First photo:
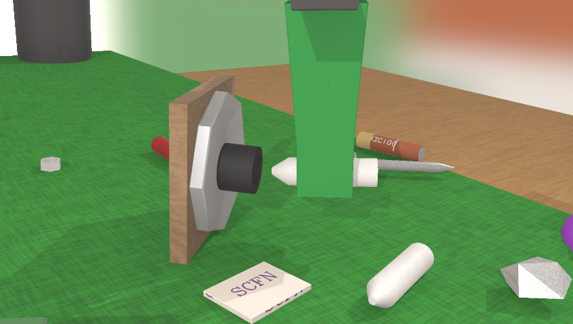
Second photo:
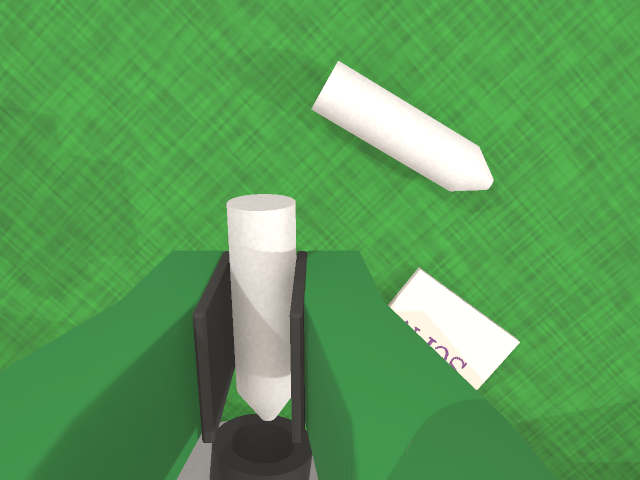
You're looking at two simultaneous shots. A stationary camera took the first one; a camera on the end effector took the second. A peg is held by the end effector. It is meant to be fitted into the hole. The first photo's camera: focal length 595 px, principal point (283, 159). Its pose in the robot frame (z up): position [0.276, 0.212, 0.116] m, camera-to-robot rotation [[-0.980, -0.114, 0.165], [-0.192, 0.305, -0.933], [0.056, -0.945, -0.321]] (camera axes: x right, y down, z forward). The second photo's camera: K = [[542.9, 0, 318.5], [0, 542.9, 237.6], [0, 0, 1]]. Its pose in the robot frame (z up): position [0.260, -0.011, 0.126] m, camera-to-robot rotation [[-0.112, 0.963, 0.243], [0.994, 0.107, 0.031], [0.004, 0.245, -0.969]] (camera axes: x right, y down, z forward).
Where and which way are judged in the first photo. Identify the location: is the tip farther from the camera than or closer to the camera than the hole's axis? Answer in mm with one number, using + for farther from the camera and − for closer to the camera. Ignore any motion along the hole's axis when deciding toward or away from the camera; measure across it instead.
-0.8

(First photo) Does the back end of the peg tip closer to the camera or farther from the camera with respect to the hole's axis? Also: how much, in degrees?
farther, 5°

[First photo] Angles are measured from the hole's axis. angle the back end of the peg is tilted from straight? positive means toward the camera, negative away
-5°

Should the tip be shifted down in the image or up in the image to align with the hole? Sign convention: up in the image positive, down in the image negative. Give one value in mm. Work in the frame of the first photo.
-0.5

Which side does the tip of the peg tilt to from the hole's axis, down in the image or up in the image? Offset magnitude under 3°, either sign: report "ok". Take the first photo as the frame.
down

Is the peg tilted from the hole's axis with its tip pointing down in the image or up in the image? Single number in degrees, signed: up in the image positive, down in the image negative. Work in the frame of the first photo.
-6

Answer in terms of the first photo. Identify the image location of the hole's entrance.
(257, 170)

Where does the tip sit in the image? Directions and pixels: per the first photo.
(271, 170)

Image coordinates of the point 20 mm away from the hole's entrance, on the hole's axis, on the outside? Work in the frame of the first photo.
(304, 176)

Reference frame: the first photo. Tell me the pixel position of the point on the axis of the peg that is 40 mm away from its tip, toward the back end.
(370, 172)

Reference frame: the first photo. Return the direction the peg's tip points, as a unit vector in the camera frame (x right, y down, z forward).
[-1.00, -0.02, 0.08]

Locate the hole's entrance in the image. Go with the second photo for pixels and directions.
(263, 442)

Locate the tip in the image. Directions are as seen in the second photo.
(268, 416)

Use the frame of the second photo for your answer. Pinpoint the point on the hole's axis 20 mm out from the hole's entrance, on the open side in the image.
(272, 349)

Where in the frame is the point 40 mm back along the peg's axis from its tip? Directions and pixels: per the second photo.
(261, 216)

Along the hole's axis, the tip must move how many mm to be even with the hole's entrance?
6.3 mm

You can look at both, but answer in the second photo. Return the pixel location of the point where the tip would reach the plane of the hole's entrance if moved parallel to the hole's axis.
(265, 444)

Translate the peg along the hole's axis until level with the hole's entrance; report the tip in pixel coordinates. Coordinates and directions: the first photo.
(256, 169)
